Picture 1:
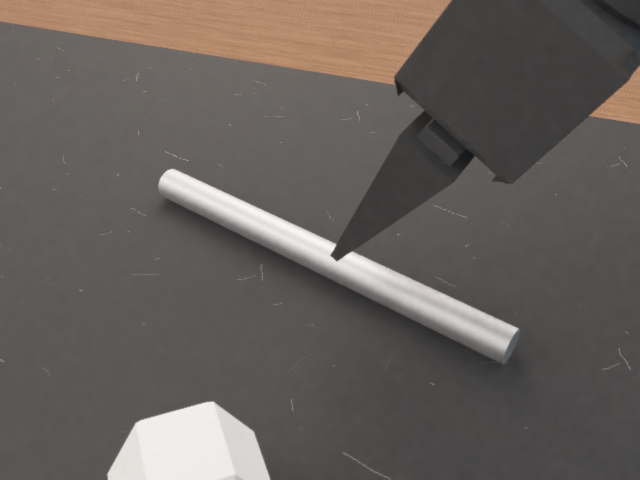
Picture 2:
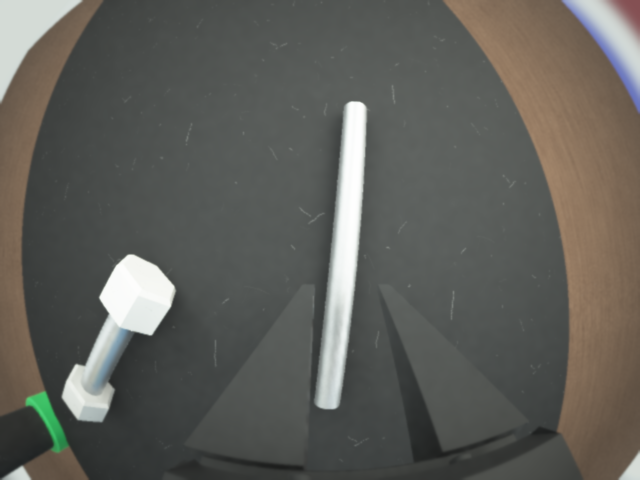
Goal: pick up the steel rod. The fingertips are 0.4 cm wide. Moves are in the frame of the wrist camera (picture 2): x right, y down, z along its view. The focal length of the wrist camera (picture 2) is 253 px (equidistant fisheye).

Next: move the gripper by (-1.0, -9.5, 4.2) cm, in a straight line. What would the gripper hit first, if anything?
The steel rod

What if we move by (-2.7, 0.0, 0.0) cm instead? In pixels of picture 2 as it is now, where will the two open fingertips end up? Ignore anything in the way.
(264, 286) and (327, 287)

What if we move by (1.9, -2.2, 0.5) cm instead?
(348, 246) and (407, 246)

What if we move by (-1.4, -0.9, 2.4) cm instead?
(292, 265) and (347, 266)

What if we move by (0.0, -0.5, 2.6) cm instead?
(315, 271) and (368, 271)
